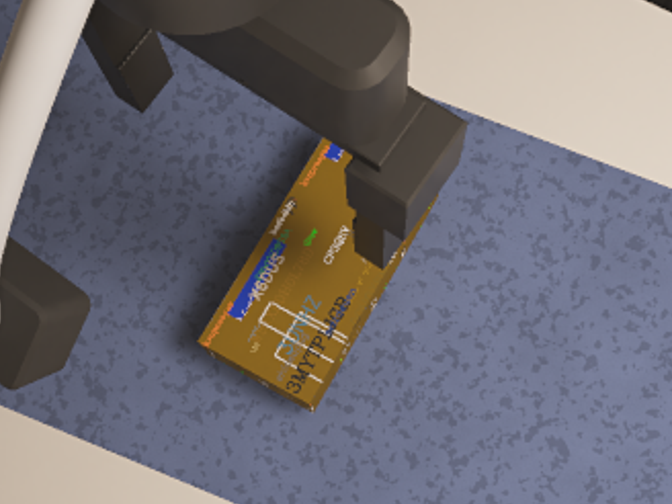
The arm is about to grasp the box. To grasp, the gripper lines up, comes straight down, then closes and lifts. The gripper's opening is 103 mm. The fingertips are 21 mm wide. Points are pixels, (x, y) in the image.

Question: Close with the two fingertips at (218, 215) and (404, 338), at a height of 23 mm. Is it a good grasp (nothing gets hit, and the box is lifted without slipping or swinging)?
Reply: Yes
